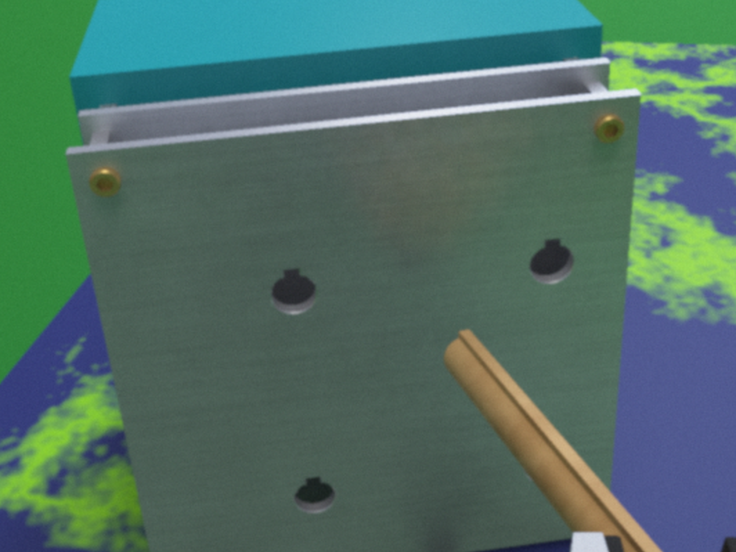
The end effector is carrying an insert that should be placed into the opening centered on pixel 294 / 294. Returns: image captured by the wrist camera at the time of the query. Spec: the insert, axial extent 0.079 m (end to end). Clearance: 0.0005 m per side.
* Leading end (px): x=463, y=354
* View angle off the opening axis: 35°
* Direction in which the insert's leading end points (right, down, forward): [-0.32, -0.31, 0.90]
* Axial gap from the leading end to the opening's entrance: 17.7 mm
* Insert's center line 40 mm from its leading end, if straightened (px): x=529, y=549
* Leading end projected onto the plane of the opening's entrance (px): x=442, y=293

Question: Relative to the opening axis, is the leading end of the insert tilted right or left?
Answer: Left

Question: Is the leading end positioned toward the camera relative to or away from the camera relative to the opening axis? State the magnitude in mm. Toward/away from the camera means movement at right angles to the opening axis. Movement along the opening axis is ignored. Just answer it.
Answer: Away, 7.1 mm

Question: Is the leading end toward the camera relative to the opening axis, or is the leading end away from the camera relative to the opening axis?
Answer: Away

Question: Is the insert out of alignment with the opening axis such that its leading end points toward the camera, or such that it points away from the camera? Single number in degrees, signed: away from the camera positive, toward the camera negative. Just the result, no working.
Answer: +4

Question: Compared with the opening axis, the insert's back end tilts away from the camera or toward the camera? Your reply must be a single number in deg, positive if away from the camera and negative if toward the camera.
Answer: -4
